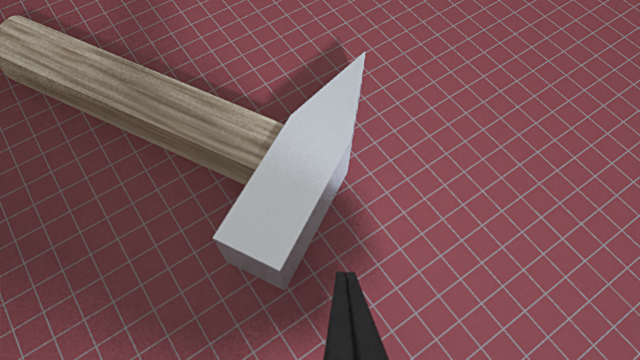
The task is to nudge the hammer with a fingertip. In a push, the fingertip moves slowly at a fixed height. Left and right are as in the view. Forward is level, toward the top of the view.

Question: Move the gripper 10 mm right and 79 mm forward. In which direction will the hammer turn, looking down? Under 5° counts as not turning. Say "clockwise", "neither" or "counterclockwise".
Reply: neither

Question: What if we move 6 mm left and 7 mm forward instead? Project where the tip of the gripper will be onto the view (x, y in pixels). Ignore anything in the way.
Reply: [329, 268]

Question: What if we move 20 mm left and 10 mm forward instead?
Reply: [290, 258]
